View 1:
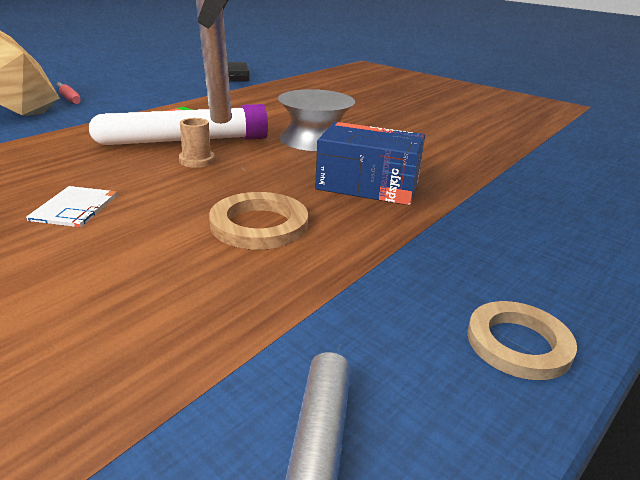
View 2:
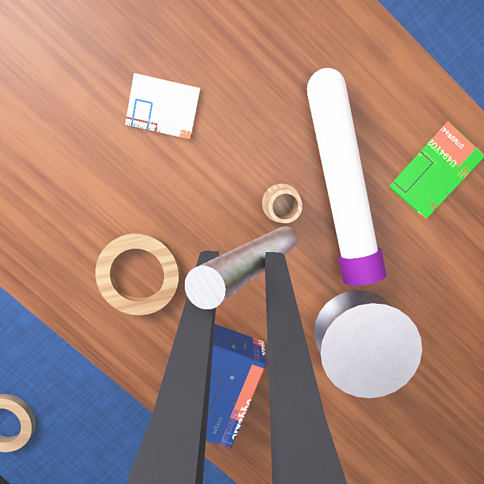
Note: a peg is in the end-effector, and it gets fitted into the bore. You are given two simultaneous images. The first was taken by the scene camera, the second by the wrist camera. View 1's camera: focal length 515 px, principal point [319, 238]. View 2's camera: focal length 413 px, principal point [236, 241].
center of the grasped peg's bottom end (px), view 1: [221, 117]
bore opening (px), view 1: [194, 122]
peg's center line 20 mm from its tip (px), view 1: [217, 83]
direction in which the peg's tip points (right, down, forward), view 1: [-0.06, 0.65, 0.76]
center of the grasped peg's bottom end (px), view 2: [285, 238]
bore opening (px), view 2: [285, 206]
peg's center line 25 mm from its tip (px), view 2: [270, 248]
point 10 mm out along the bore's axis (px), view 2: [287, 208]
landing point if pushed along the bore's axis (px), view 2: [285, 237]
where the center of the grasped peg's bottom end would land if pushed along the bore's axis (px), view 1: [221, 122]
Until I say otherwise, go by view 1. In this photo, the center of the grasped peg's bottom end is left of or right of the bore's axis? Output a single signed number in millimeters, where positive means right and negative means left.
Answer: 14
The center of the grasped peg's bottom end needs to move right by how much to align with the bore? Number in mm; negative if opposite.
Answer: -14
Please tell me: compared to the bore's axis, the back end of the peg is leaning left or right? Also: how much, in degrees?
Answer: 3.0° left
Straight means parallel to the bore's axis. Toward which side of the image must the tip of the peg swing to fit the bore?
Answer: Left
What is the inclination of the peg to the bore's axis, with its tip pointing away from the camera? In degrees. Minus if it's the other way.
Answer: 19.3
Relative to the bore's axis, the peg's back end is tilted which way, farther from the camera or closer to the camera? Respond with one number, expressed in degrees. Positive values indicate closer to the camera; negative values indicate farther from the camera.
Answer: 19.3
